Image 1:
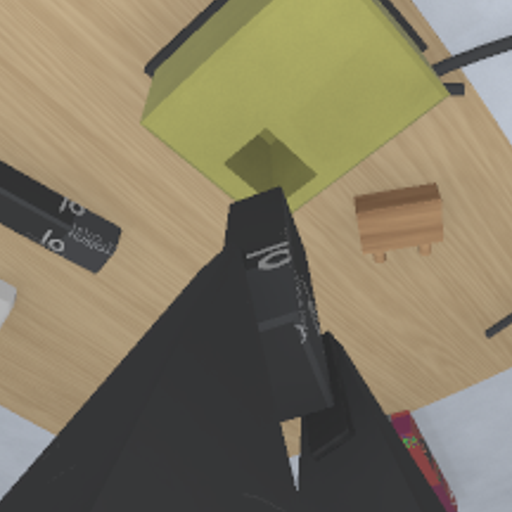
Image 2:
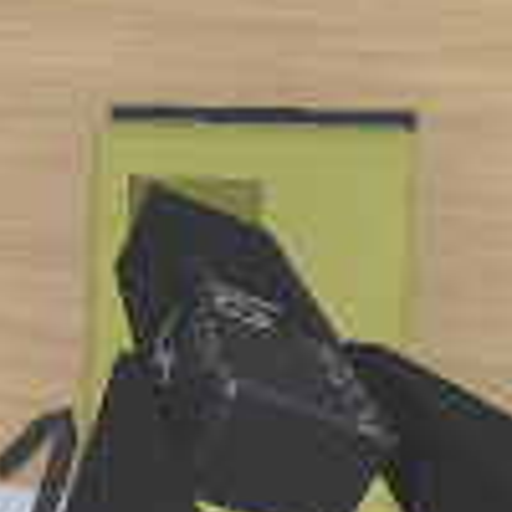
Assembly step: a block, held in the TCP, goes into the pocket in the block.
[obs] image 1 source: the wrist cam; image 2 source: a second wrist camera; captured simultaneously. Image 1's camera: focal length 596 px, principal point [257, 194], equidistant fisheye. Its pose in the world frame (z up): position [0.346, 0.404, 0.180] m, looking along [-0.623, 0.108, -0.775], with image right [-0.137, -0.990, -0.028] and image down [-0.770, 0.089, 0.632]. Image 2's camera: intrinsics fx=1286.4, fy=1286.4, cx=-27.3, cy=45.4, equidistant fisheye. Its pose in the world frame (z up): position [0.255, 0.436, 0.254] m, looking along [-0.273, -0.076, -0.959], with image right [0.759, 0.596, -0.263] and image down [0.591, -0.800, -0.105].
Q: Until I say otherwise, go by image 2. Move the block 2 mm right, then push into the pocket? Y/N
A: No. That move goes the wrong way. Swing the block's back end 14° left and 12° up in the image, pivoting on its tip. Roll it 23° counterclockwise, as seen from its back end. Move the block 2 mm left. Then push it straight in.

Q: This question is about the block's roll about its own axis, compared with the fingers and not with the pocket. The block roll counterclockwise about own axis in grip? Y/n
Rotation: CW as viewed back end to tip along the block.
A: No
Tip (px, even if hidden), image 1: [268, 226]
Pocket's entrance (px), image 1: [270, 169]
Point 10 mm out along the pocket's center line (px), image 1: [272, 189]
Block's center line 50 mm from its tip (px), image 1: [272, 327]
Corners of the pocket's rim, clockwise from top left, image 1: [222, 163], [266, 127], [317, 175], [275, 207]
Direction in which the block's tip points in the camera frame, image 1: [0.00, -0.30, 0.95]
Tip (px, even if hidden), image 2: [191, 246]
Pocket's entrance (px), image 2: [194, 228]
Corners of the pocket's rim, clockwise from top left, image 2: [129, 175], [263, 179], [259, 282], [126, 276]
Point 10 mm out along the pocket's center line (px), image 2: [188, 235]
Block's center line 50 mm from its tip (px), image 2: [259, 399]
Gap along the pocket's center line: 28 mm
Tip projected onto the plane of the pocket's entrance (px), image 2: [207, 225]
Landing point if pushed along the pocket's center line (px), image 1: [264, 165]
